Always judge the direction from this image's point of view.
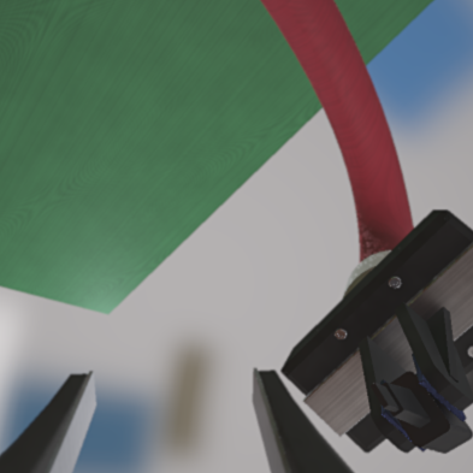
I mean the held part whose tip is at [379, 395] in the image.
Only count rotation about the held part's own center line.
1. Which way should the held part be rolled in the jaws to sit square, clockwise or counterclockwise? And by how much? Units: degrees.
5.9 degrees counterclockwise
